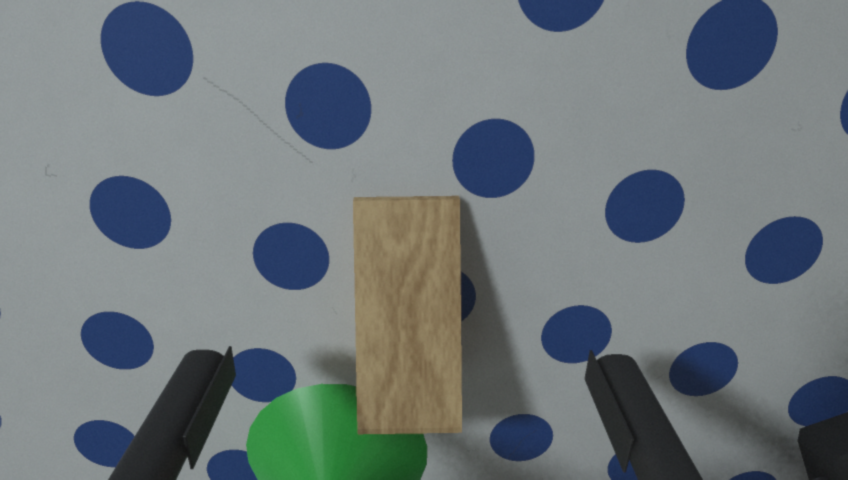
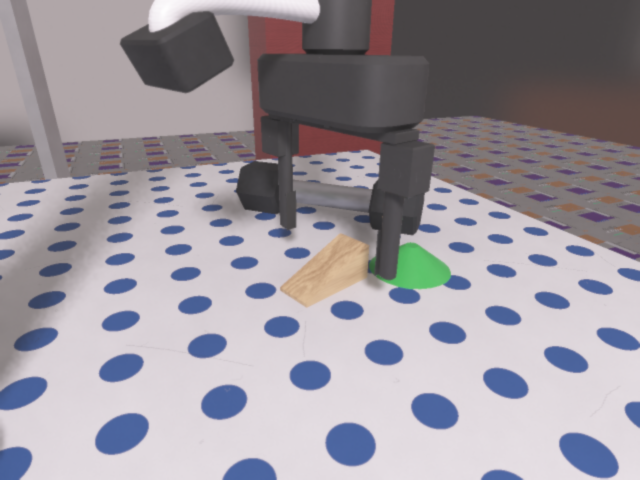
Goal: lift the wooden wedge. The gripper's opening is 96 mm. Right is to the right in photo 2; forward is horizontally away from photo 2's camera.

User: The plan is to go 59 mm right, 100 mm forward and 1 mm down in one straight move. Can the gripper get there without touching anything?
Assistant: No
